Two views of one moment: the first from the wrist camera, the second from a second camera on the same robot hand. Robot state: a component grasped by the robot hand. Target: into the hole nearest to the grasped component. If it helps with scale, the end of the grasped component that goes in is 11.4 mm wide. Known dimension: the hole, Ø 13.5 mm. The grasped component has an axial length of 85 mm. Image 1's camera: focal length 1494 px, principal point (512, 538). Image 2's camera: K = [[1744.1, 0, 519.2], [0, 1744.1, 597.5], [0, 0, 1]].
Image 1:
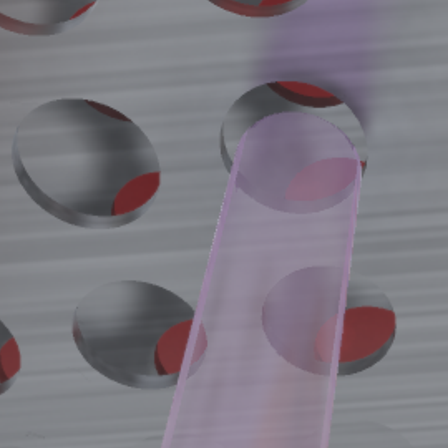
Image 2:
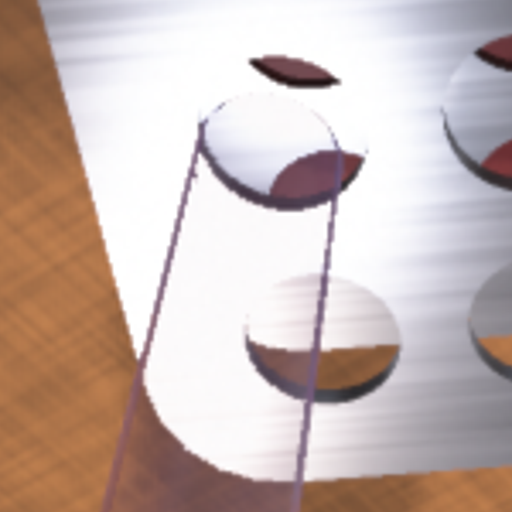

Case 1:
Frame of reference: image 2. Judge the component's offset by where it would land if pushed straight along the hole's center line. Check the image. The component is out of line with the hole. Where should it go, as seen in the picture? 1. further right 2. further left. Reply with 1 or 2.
1

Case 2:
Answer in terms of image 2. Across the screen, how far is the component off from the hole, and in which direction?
0.7 mm to the left
